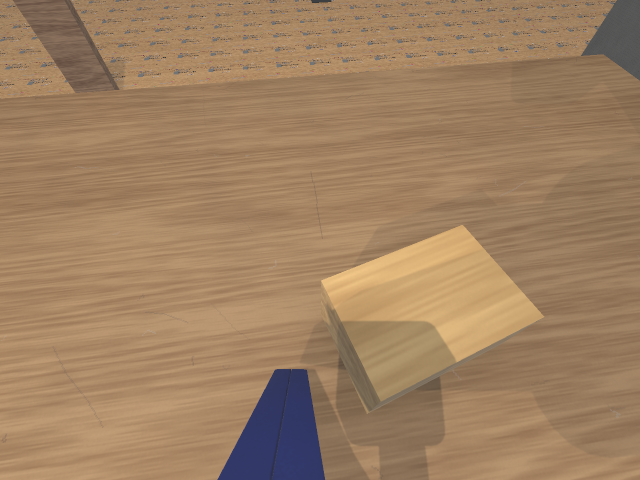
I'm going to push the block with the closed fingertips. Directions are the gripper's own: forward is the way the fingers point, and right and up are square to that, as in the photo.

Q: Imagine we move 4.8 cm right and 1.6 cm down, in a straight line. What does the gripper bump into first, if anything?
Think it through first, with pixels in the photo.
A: Path of the gripper's tip: (291, 377) to (430, 419)
Height above the table: 1.0 cm to -0.2 cm
After 1.9 cm, a finger hits the block at (361, 387).
Answer: The block
